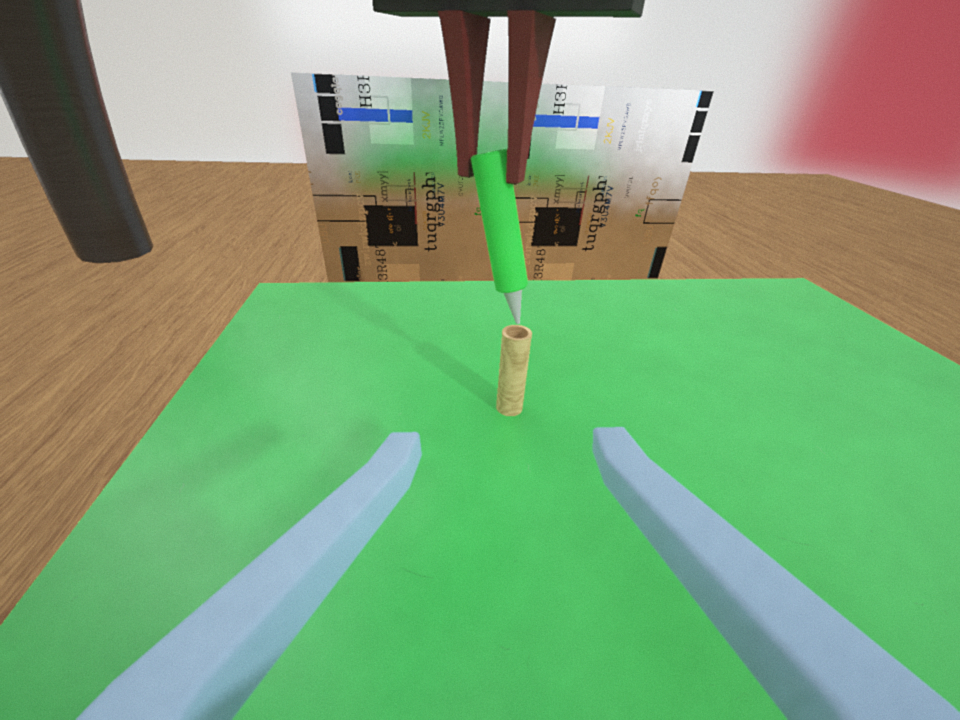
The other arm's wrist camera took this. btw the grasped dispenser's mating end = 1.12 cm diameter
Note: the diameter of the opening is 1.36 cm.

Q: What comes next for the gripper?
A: Tilt the grasped dispenser's upper end 14 deg right and 7 deg to the near side, pivoting on its leading end. Shift the grasped dispenser 1.0 mm to the far side. Then push it straight in.
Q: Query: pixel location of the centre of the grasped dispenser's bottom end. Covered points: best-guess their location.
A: [517, 323]
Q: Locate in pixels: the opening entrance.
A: [517, 332]
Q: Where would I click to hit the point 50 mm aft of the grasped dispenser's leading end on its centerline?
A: [503, 235]
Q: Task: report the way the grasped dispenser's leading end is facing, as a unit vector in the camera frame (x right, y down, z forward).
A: [0.19, 0.88, 0.44]
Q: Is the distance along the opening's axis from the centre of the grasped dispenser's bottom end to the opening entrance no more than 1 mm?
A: no
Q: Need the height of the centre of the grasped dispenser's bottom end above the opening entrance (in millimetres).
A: 6.5 mm
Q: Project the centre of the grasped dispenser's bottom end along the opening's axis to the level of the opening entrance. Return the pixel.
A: [516, 333]
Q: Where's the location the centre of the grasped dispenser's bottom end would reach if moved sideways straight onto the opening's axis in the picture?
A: [518, 322]
